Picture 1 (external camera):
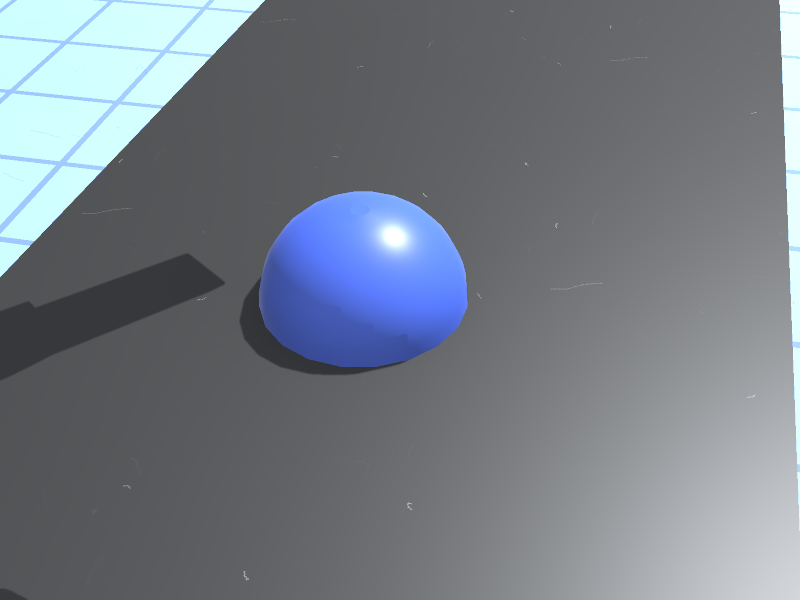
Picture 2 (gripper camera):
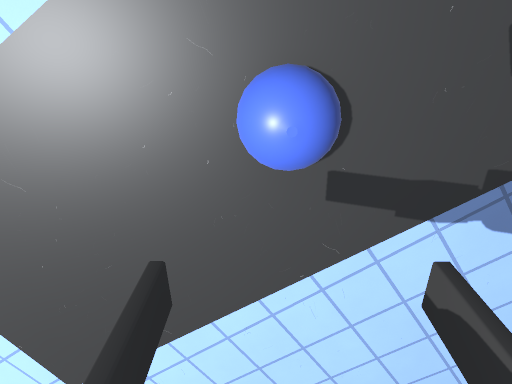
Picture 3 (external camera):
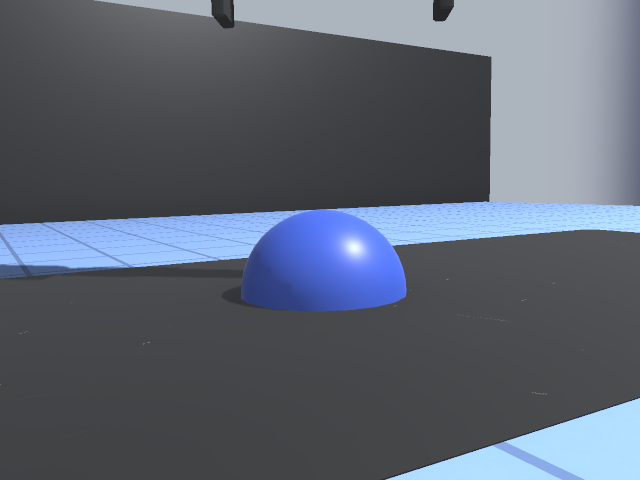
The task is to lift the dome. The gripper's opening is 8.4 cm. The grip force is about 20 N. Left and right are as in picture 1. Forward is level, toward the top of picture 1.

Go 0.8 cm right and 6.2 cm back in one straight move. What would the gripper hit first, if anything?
Nothing
